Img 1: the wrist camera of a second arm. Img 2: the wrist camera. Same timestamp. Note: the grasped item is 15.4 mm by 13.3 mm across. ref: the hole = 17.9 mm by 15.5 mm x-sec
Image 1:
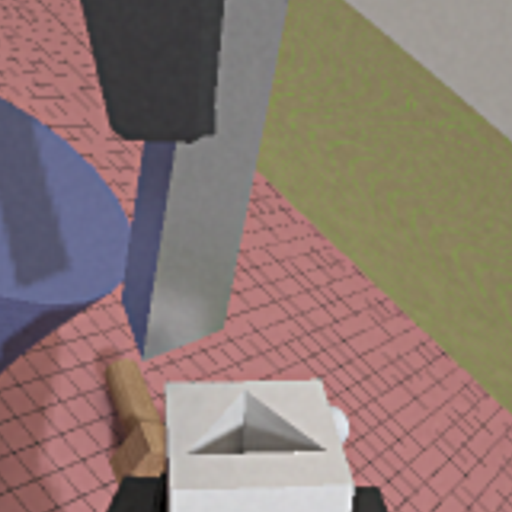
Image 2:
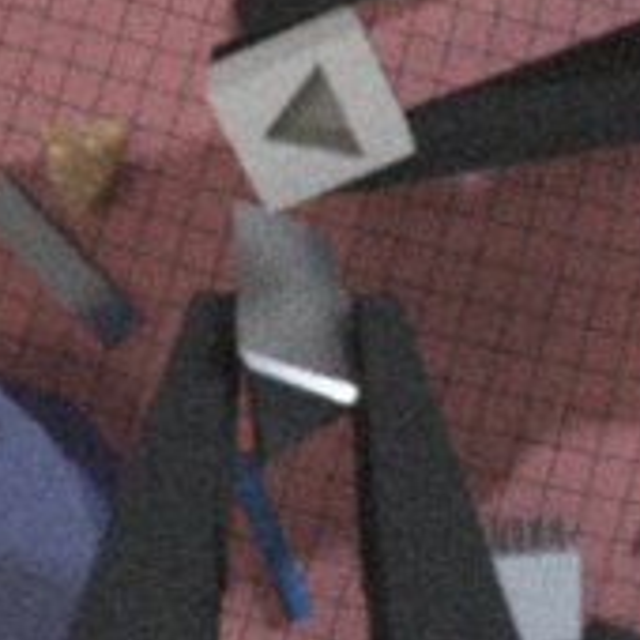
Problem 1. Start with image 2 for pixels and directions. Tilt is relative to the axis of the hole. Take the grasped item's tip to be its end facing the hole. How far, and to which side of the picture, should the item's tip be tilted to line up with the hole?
2° to the right
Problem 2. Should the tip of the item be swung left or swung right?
It should be swung right.
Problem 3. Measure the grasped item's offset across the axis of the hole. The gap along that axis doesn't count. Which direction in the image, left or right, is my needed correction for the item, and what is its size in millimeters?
Right, 8.2 mm
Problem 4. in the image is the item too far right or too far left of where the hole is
too far left
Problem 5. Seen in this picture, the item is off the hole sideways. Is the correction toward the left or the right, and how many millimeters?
Toward the right, 8.2 mm
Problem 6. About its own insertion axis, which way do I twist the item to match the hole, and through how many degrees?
Clockwise, through 42 degrees.
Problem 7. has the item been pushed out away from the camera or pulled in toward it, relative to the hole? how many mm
pushed out away from the camera, 15.3 mm
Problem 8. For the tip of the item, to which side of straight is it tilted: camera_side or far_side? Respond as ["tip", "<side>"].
["tip", "far_side"]
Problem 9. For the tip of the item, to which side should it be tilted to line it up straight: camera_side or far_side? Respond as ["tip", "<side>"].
["tip", "camera_side"]
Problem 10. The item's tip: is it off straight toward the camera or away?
Away, by 9°.
